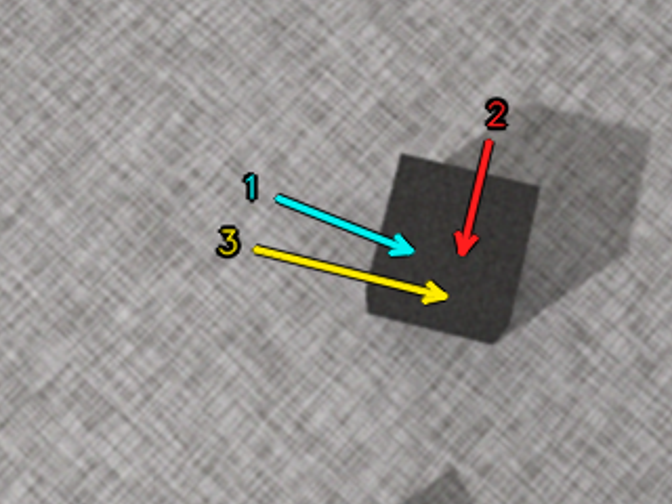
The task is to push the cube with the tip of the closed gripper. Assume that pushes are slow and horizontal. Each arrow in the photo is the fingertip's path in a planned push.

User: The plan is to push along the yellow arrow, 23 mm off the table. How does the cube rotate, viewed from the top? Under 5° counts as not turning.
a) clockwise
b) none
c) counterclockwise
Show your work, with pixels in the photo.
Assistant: The push goes from (256, 249) to (443, 296).
In the photo, it goes mostly right.
The center of mass is at (449, 253).
The push's line passes below the center of mass.
Pushing right, below the center of mass, turns it counterclockwise.
Answer: c
